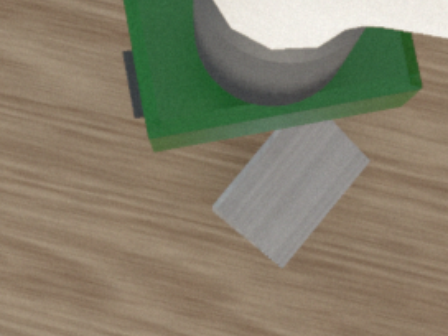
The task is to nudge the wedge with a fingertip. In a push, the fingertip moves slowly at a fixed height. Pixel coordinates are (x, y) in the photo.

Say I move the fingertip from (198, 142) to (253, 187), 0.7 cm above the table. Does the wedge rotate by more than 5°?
Yes
